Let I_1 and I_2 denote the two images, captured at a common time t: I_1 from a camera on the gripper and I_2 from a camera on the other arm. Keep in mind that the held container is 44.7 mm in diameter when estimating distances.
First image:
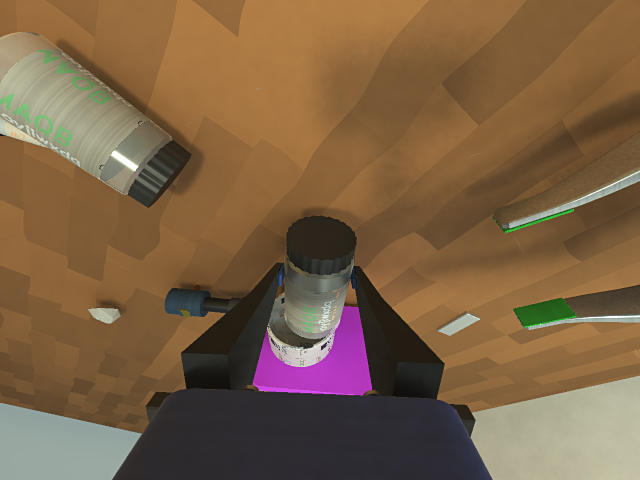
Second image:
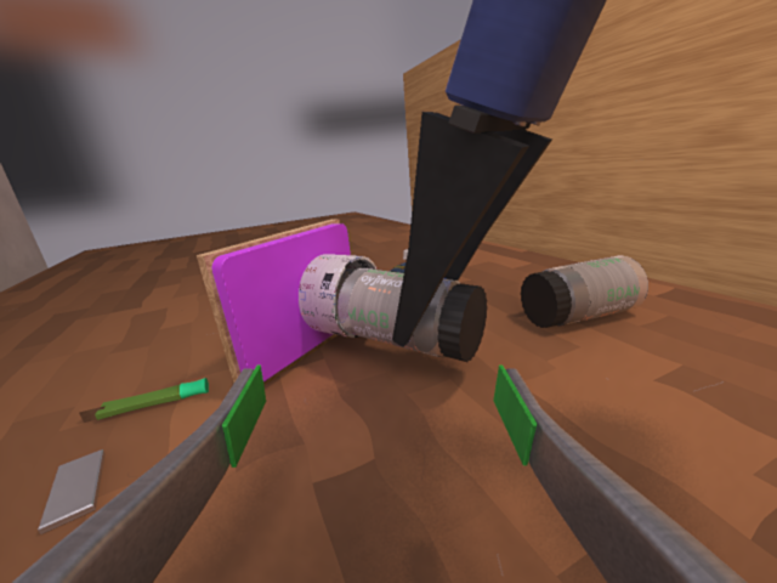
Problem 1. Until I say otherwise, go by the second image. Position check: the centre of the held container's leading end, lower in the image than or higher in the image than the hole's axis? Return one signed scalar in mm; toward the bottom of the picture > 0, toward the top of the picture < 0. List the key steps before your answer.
Leading end at (357, 300), hole at (360, 297)
Gap along the axis ≈ 4.7 mm
Pushed straight in, it lands at (352, 300)
Its miss has a component of 3.7 px toward the bottom of the picture
Scale that way ≈ 1.45 px/mm
Offset = 3.7 / 1.45 = 2.6 mm
=> 2.6

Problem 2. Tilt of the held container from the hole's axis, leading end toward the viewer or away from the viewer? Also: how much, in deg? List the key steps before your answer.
Leading end at (357, 300)
50 mm back along its center line: (423, 314)
If it were straight, that would be at (425, 310)
The difference has a component of 1.0 px toward the viewer
At about 0.69 px/mm, that's 1.0 / 0.69 = 1.4 mm
Its back end leans asin(1.4 / 50) = 2° that way, so its leading end points away from the viewer
=> away, 2°

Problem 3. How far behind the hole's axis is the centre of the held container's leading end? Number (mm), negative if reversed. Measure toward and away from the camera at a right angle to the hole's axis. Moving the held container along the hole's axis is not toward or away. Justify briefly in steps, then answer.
The second image: leading end at (357, 300), hole at (360, 297)
The first image: leading end at (312, 314), hole at (301, 315)
Let g be the gap along the axis, d the offset away from the second image's camera, and s the offset downward in the second image
s ≈ 2.6 mm
In the second image it looks -1.2 mm out along the axis: 0.82 g + 0.57 d = -1.2
In the first image it looks 8.8 mm across the axis (right is positive): -0.84 d + 0.54 s = 8.8
Solving: g = 4.7 mm, d = -8.8 mm
=> -8.8

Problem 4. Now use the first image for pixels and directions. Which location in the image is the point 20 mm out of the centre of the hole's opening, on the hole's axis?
(301, 301)

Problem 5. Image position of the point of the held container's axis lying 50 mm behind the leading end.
(317, 271)

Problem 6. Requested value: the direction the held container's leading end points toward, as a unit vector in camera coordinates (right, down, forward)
[-0.09, 0.75, 0.66]

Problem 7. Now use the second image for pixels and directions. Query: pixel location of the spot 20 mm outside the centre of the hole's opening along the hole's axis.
(384, 300)

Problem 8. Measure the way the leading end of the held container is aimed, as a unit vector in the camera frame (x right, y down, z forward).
[-0.83, -0.16, 0.53]

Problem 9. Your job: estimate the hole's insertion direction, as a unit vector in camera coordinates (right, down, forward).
[-0.85, -0.11, 0.51]

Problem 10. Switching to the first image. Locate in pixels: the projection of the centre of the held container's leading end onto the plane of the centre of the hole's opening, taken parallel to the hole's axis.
(312, 318)

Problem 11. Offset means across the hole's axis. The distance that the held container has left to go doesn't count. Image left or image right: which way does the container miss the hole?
Image right

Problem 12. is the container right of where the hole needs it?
yes
